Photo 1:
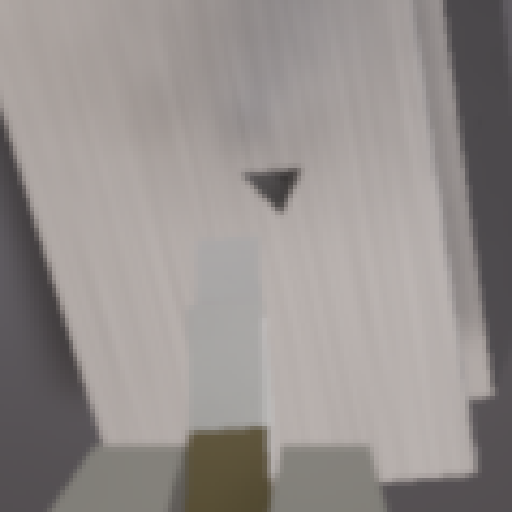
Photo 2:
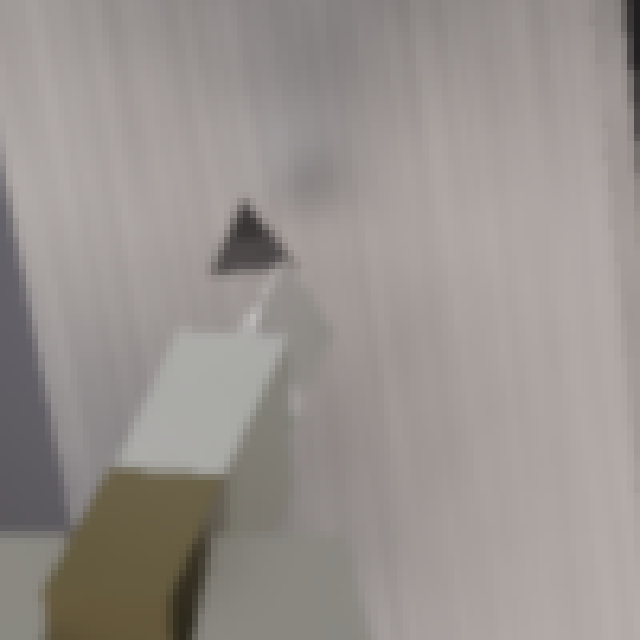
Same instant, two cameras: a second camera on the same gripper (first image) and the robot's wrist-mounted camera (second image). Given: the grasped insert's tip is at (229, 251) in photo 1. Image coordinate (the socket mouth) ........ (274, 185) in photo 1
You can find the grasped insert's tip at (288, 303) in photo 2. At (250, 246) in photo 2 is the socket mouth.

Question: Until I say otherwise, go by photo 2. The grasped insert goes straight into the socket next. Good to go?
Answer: Not yet. Tilt the grasped insert's back end 6° to the right and 2° nearer to the camera, pivoting on its tip. Twist it 6° anticlockwise, as seen from its back end. Move the grasped insert 3.3 mm to the left and 1.3 mm further from the camera. Then guide it straight in.
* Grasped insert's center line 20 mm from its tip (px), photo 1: (231, 382)
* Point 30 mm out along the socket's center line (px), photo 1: (246, 376)
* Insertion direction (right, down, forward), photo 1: [0.00, -0.57, 0.82]
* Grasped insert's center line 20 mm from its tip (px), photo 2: (221, 448)
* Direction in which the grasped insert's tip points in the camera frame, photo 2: [0.14, -0.38, 0.91]
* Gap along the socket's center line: 10.7 mm
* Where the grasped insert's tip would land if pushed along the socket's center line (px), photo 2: (301, 240)
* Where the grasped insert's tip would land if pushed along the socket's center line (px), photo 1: (240, 190)

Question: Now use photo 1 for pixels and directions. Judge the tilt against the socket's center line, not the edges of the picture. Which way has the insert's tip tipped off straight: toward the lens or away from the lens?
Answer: Away from the lens, by 2°.
